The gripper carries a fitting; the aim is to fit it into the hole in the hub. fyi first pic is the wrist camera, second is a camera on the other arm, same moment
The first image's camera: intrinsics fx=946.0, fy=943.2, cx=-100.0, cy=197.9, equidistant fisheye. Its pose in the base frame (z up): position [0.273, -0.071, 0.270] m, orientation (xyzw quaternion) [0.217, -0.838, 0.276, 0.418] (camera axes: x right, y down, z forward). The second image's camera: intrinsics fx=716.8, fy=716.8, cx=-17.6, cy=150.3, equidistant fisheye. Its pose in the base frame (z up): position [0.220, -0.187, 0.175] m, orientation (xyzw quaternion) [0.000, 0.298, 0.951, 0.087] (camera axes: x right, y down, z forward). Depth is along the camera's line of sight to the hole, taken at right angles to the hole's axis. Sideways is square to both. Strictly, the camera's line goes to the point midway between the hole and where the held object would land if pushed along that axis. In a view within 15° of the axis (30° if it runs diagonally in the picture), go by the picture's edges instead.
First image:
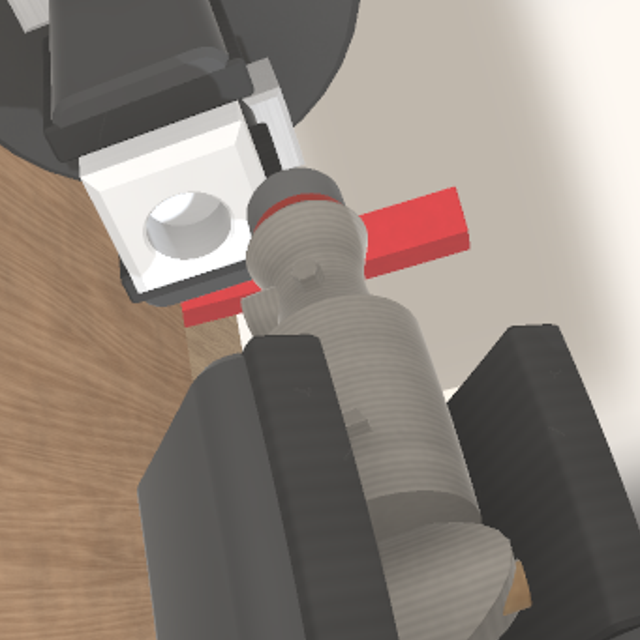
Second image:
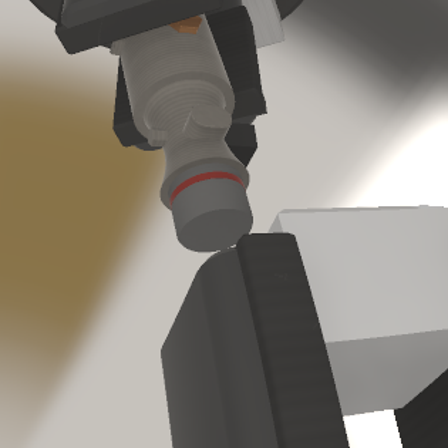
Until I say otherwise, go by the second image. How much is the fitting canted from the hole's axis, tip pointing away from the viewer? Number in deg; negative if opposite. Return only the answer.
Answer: 1
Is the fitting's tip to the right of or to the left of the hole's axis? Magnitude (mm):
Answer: 14 mm left
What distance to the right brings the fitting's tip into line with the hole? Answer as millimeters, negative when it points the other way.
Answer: 14
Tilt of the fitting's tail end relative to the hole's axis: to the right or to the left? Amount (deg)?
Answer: 0°
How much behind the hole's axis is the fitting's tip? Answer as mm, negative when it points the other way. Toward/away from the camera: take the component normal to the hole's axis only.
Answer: 8
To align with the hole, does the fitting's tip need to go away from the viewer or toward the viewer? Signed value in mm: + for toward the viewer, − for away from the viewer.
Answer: 8
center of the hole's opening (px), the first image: (189, 229)
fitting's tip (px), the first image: (293, 206)
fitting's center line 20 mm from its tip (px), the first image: (332, 337)
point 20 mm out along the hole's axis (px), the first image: (208, 343)
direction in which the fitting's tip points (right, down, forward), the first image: [0.13, -0.61, 0.79]
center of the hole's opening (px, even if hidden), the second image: (339, 251)
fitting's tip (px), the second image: (216, 231)
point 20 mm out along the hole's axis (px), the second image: (294, 124)
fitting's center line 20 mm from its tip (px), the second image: (188, 123)
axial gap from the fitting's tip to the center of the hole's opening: 13 mm
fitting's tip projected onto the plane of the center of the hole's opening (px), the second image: (234, 314)
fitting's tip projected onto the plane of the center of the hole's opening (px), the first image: (271, 139)
